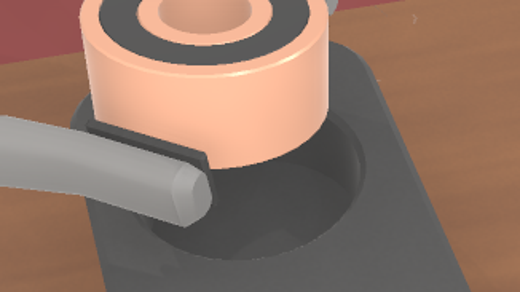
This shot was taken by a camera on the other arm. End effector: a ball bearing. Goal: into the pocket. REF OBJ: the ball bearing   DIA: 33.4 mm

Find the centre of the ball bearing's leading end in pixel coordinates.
(212, 100)
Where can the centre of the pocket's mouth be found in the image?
(245, 170)
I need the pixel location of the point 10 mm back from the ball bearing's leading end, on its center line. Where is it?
(207, 37)
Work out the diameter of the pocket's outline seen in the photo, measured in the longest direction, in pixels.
229 px
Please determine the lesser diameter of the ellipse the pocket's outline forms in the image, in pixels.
159 px
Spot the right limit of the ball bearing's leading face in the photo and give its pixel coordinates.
(327, 93)
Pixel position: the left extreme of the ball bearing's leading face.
(93, 108)
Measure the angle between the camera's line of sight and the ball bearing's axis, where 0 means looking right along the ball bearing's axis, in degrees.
58 degrees
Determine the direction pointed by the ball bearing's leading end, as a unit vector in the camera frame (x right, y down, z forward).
[-0.05, 0.69, 0.73]
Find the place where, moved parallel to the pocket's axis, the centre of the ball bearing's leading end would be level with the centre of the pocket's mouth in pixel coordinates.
(223, 159)
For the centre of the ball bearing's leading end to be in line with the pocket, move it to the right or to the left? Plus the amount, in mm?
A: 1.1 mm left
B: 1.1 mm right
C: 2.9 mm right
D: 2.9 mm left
C
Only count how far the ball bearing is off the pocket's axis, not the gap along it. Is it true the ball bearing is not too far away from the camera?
No
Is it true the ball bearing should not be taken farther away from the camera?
Yes
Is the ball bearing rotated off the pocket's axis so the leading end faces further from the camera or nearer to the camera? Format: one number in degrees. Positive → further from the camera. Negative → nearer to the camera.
-8
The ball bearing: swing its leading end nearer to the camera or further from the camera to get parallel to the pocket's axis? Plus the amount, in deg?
further, 8 degrees
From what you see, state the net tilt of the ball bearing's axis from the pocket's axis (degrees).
9 degrees
